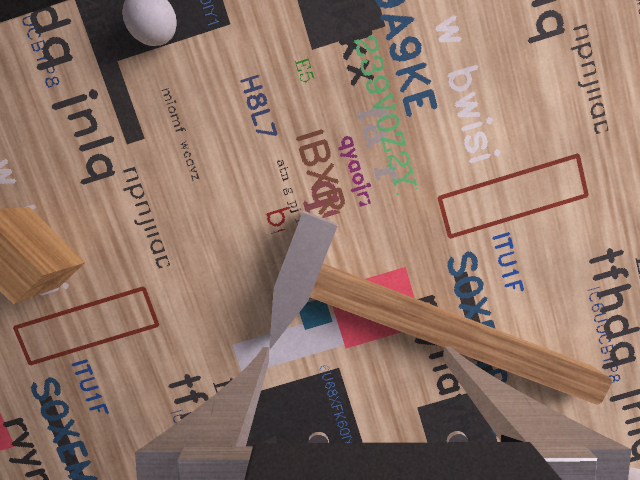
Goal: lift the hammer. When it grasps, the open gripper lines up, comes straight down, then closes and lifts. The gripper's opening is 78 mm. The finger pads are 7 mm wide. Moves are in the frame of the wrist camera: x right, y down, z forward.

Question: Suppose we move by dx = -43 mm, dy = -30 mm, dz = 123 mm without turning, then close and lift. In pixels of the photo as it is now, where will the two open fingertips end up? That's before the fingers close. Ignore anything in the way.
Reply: [232, 266] and [335, 266]

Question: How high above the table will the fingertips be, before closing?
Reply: 16 mm

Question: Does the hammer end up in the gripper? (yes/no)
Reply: yes
